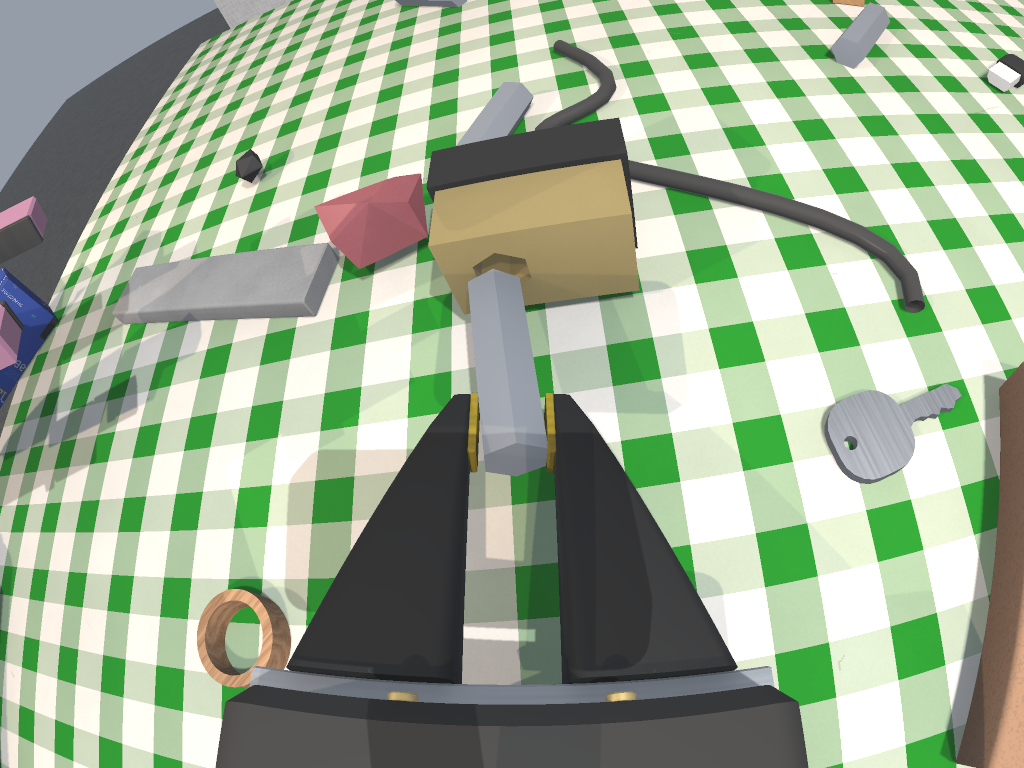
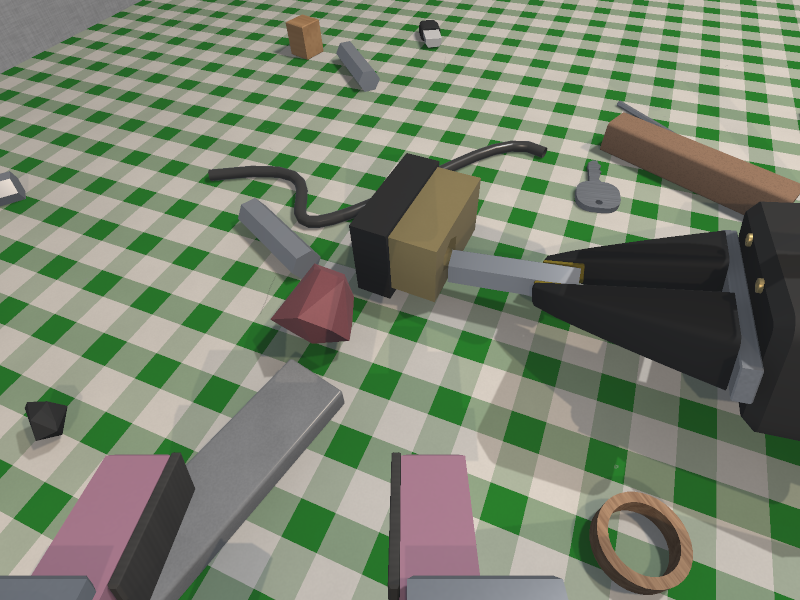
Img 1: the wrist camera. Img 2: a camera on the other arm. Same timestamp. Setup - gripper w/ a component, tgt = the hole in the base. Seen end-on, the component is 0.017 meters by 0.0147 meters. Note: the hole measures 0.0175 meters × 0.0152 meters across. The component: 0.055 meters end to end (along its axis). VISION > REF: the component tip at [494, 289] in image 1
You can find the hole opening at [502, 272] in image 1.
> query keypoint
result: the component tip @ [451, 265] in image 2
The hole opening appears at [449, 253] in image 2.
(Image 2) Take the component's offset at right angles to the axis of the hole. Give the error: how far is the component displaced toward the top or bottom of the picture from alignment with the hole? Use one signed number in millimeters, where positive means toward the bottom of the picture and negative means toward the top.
+5 mm
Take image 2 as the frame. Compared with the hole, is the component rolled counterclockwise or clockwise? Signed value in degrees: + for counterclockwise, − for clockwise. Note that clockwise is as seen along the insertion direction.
-14
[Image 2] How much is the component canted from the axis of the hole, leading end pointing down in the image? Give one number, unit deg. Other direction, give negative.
8
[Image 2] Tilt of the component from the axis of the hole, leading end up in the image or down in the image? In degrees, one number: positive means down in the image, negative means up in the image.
8
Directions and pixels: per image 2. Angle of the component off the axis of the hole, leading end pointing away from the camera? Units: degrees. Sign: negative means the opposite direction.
-2
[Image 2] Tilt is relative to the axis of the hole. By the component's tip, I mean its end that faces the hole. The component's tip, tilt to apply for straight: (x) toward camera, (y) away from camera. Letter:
y
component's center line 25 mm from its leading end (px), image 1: [502, 358]
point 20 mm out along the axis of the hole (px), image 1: [501, 330]
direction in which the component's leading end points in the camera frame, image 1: [-0.11, -0.81, 0.57]
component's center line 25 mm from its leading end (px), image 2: [506, 274]
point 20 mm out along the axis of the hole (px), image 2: [491, 266]
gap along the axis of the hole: 3 mm
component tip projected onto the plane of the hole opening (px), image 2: [446, 264]
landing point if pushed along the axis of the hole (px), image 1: [494, 282]
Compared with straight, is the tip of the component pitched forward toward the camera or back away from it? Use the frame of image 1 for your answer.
The tip is pitched back away from the camera.
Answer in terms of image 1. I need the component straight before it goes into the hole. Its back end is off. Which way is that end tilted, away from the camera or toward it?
Toward the camera.
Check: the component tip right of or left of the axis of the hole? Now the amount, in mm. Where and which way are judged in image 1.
left, 2 mm
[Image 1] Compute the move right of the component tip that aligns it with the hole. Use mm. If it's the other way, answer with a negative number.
2
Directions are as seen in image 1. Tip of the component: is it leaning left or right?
Left.
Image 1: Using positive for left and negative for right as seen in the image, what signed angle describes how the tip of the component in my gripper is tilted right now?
6°
